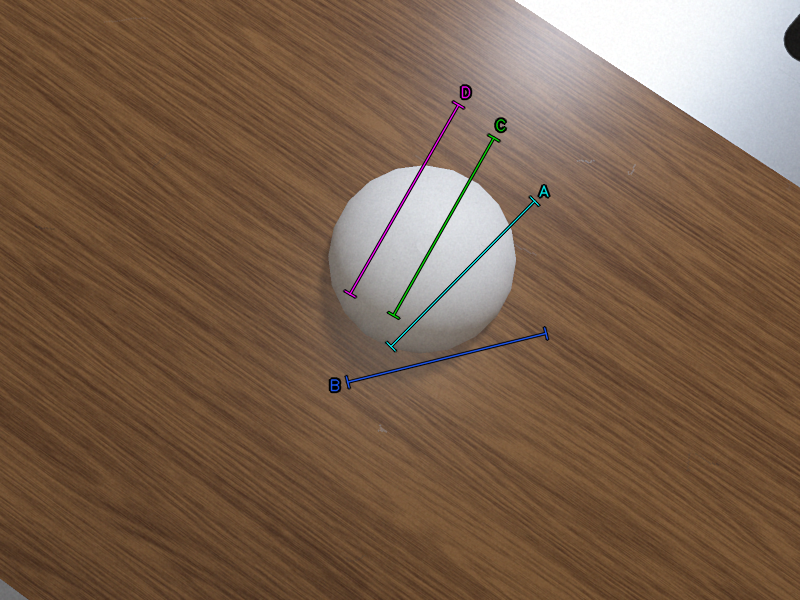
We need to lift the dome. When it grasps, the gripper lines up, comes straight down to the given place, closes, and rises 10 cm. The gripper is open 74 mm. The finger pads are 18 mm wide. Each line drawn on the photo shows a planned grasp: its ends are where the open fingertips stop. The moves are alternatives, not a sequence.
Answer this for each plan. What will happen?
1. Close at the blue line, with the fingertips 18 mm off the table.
A finger catches its edge, and pushes it aside.
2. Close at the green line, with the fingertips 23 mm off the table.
A finger hits the dome on the way in.
